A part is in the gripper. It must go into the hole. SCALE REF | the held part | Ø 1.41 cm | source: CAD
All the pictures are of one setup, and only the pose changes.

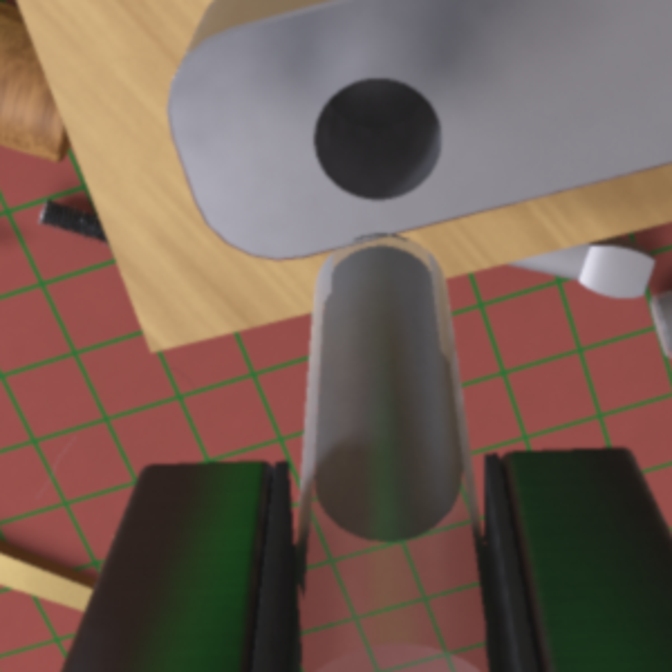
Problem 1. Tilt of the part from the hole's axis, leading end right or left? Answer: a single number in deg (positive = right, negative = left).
0
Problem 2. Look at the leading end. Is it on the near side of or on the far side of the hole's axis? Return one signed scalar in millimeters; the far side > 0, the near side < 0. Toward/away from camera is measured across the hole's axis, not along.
7.8

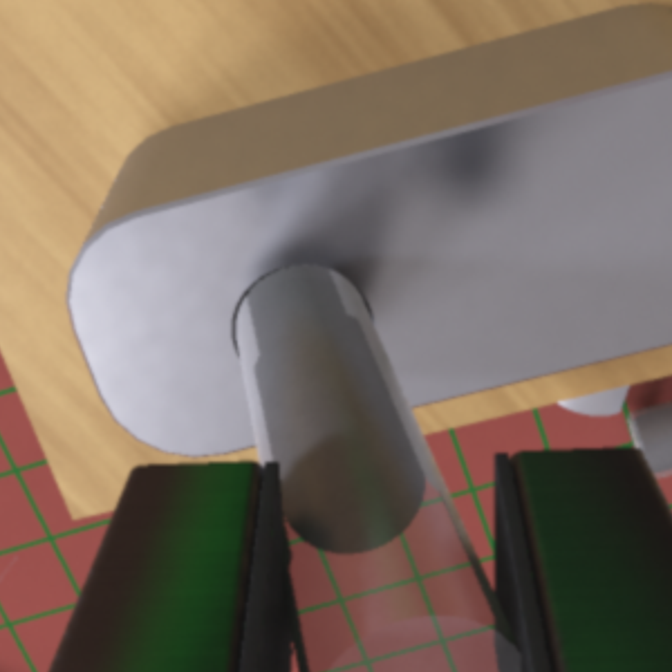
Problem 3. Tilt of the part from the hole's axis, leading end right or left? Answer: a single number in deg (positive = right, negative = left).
-8
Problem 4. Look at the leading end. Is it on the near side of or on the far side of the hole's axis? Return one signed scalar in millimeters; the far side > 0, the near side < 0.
-2.4

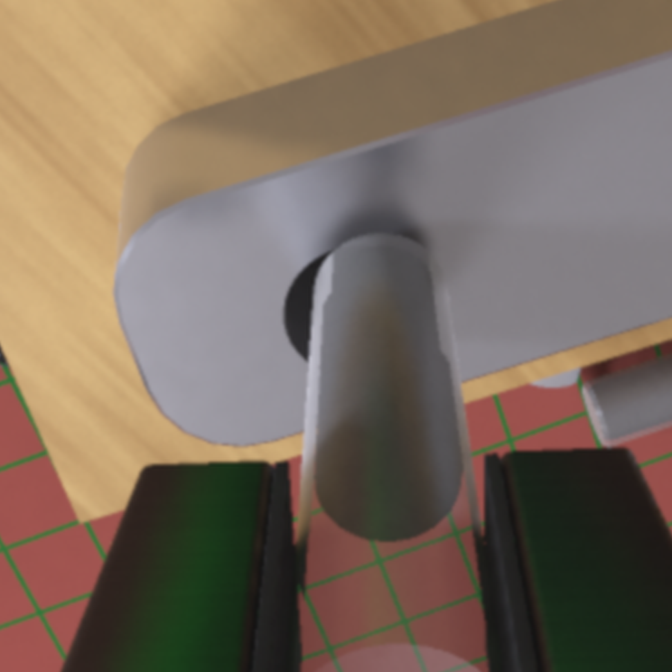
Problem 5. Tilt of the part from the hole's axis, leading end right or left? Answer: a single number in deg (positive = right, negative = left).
7
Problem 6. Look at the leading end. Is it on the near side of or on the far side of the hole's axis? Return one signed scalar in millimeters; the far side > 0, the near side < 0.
-2.9

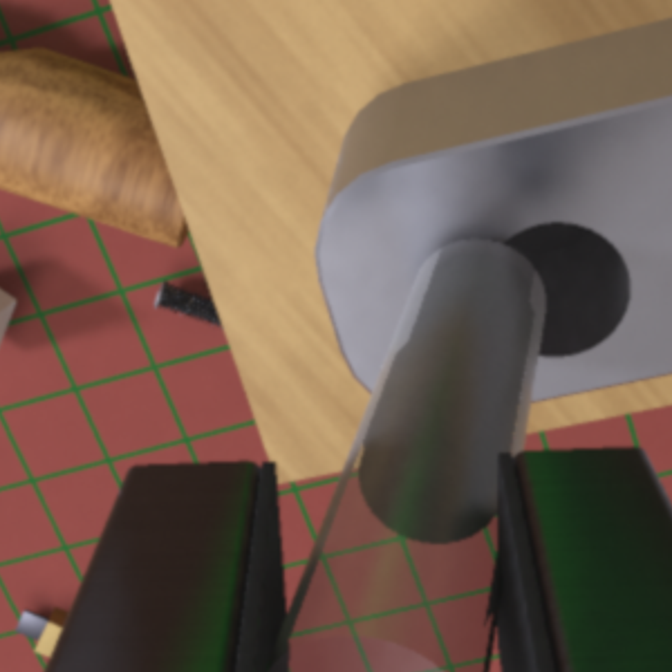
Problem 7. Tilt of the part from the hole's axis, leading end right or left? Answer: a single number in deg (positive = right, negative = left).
7

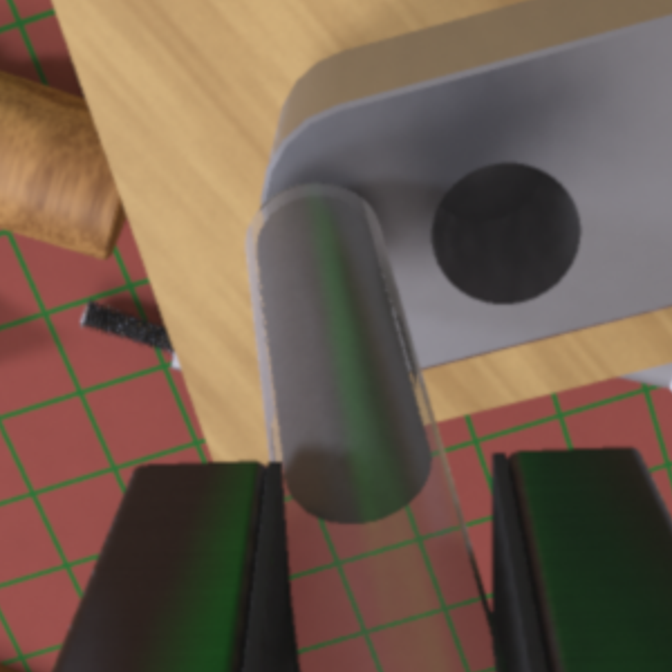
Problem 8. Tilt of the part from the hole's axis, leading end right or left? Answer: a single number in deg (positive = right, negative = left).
-6
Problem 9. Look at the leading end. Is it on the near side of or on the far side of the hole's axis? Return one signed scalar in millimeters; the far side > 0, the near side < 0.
-2.5

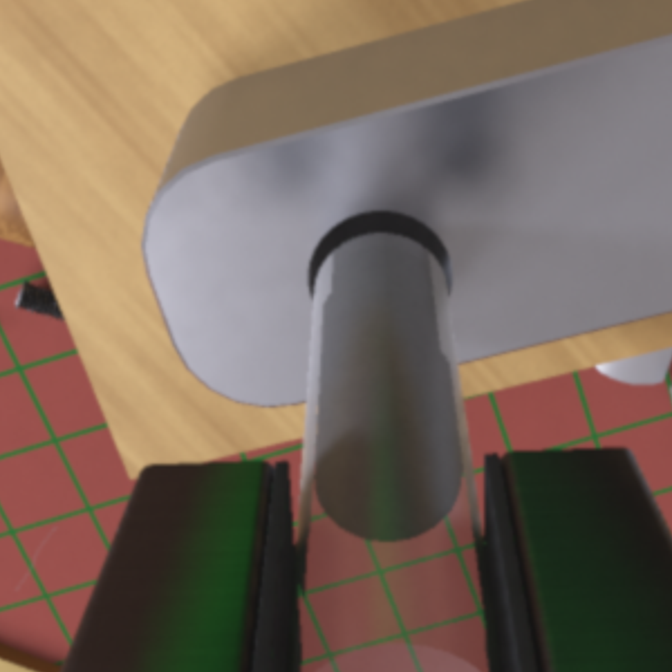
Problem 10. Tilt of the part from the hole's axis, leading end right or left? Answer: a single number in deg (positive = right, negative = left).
0
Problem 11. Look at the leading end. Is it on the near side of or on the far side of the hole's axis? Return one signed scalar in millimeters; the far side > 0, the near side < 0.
0.0
